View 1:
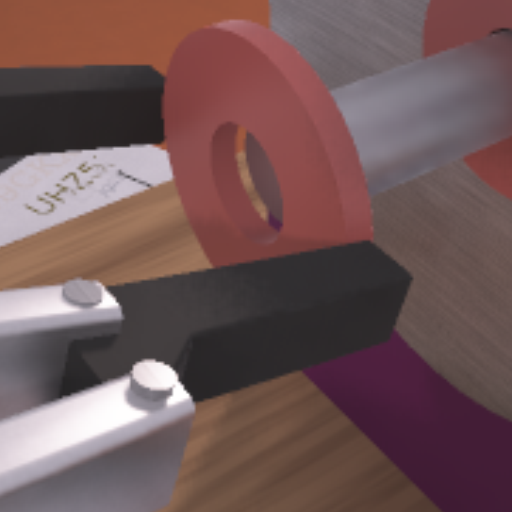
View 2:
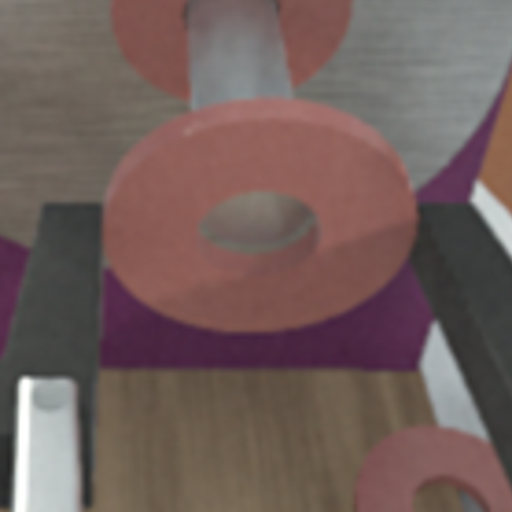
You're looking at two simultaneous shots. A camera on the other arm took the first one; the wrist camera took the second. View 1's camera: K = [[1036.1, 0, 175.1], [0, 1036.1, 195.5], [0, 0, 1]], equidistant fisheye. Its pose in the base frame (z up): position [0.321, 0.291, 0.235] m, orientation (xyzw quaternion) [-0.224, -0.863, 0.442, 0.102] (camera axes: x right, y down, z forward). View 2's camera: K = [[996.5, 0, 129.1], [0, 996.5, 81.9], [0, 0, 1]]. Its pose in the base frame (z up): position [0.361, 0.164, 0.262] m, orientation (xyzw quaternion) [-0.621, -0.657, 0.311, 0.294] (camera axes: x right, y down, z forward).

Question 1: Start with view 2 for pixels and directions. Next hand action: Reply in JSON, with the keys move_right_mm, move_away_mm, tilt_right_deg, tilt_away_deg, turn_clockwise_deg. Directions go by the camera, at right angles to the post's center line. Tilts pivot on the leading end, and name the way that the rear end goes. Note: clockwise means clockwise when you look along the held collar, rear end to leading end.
{"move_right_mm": 0.0, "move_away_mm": 0.0, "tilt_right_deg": 0, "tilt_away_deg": 0, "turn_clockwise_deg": 0}
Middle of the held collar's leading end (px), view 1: (271, 174)
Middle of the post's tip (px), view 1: (278, 171)
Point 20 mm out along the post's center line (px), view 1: (171, 212)
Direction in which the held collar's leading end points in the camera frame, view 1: [0.85, -0.32, 0.41]
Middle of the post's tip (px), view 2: (255, 206)
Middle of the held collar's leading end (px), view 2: (256, 213)
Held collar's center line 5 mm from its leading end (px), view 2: (258, 235)
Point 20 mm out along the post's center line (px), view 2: (267, 302)
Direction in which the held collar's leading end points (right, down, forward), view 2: [0.01, -0.63, 0.77]
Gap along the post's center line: 1 mm
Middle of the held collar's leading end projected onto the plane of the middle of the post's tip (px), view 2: (255, 206)
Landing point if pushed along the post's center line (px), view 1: (278, 171)
